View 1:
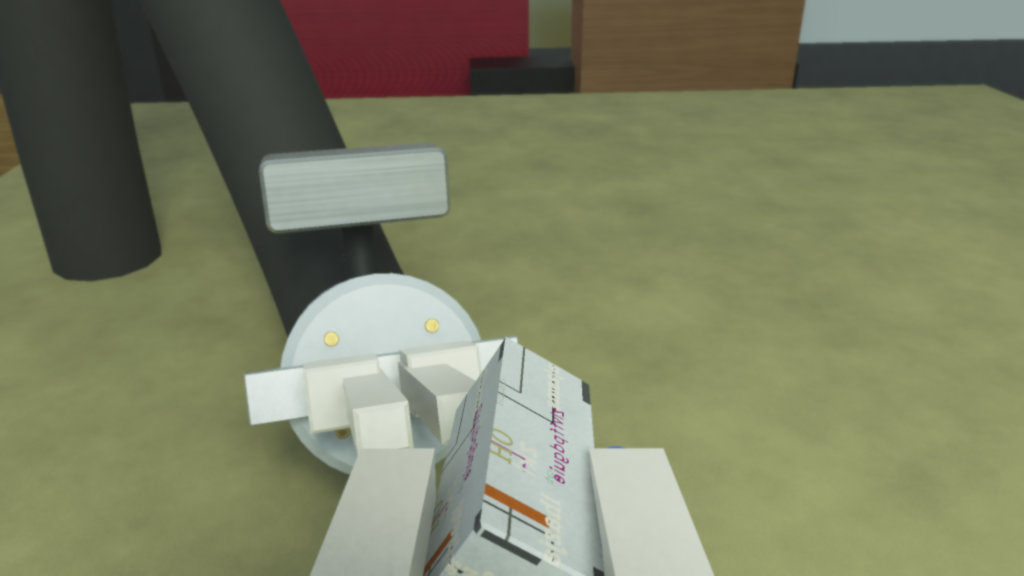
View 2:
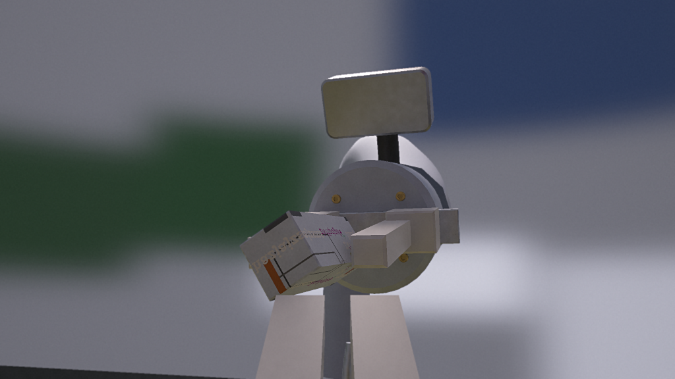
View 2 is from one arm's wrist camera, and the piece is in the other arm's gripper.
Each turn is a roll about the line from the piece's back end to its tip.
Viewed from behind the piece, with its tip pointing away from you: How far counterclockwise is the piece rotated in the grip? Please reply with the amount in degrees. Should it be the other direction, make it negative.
-31
